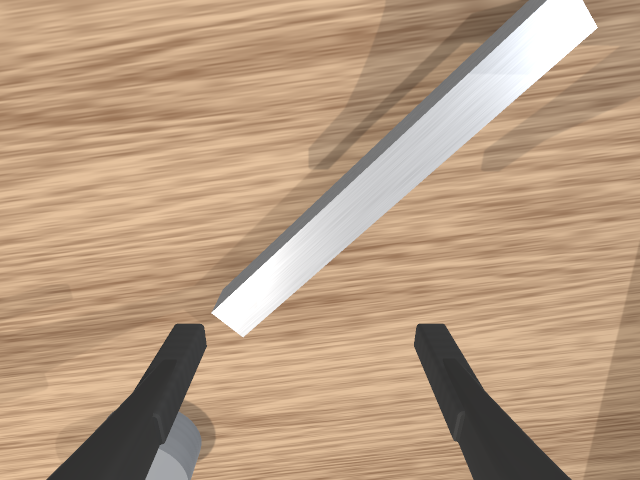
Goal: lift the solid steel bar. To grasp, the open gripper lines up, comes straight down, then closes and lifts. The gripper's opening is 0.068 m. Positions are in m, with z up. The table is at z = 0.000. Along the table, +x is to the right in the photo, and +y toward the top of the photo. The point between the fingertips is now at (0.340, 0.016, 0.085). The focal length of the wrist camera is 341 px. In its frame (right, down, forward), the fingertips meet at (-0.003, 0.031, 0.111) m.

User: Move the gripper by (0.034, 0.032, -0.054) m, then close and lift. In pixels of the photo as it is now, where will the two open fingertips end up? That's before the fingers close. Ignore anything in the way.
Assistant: (310, 196) and (464, 197)

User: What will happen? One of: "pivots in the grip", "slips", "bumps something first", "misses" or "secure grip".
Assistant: misses
